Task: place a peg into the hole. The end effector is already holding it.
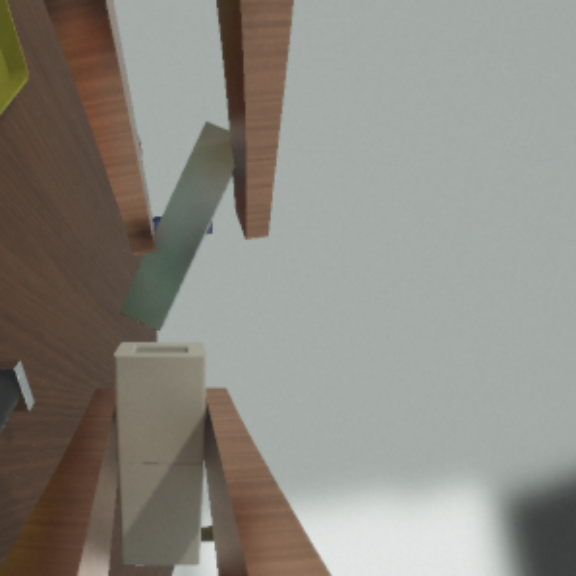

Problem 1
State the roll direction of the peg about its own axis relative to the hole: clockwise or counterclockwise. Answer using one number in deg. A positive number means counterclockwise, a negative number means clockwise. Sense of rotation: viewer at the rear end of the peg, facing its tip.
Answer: -7
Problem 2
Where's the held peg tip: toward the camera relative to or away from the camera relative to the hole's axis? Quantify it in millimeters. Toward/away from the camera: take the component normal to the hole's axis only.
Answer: away, 15.1 mm
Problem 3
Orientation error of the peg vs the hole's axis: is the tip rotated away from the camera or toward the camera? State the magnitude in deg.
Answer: away, 3°
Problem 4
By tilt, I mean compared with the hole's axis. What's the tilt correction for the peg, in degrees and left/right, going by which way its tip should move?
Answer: 24° right
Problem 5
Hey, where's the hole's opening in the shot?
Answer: (161, 348)
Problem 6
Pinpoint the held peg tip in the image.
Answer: (141, 320)
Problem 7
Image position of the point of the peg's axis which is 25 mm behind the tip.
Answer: (178, 238)
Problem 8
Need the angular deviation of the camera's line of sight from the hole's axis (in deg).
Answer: 77°
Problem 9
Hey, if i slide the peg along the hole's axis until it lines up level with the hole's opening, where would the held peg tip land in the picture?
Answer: (141, 337)
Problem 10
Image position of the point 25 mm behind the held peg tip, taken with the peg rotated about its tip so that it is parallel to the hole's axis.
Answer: (140, 230)
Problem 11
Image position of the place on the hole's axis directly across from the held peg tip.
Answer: (161, 330)
